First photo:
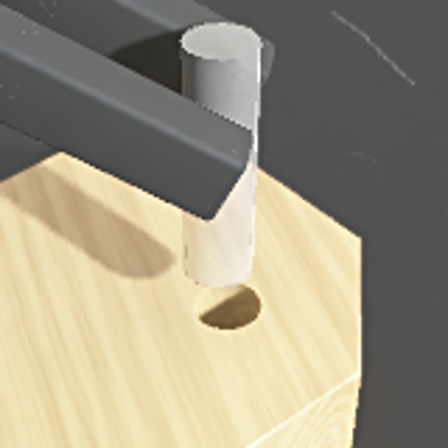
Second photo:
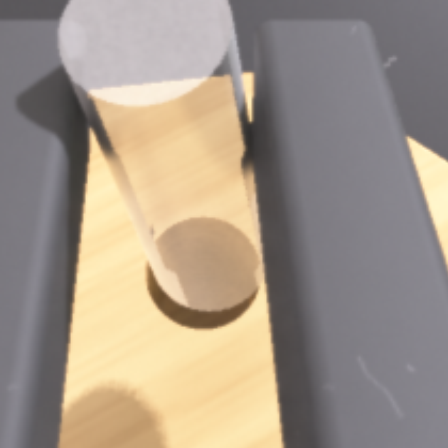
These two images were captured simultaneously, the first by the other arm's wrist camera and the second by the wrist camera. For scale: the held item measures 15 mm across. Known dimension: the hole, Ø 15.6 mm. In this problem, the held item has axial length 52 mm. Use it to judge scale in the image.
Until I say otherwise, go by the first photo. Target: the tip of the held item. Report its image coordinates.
(217, 270)
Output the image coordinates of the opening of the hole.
(226, 305)
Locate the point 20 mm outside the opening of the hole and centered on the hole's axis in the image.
(227, 236)
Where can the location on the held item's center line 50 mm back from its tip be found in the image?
(221, 52)
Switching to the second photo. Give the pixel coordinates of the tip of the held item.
(211, 253)
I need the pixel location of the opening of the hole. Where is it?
(203, 271)
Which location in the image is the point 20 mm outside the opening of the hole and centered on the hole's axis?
(200, 210)
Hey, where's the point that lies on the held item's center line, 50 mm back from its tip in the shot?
(148, 41)
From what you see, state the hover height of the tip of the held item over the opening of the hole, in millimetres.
11.3 mm
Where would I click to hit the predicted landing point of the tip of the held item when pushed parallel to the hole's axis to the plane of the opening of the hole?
(212, 285)
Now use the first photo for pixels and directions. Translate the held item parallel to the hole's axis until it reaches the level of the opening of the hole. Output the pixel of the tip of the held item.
(217, 307)
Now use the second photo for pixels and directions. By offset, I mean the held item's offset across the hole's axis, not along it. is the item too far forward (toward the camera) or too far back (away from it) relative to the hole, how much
too far forward, 1.9 mm
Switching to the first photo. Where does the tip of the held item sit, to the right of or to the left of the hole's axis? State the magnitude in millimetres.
Left, 2.1 mm
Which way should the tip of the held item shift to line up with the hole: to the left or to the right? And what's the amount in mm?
Right, 2.1 mm
